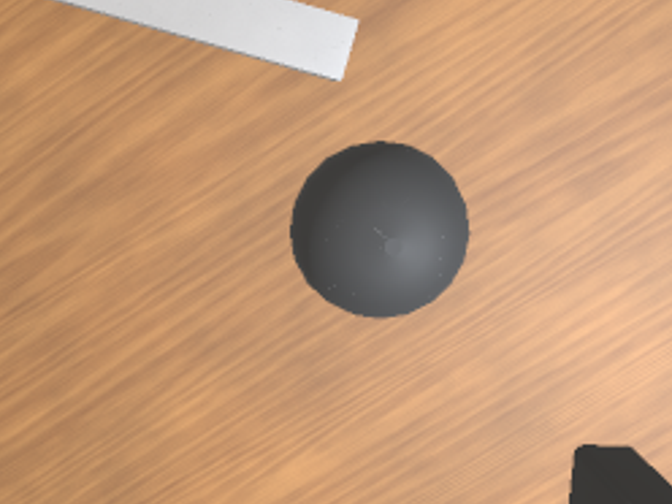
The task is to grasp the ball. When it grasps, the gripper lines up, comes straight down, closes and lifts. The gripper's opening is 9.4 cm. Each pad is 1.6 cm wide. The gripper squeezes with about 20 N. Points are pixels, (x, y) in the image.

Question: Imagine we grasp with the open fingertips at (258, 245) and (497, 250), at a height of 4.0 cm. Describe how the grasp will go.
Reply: It's held firmly, and lifts cleanly.
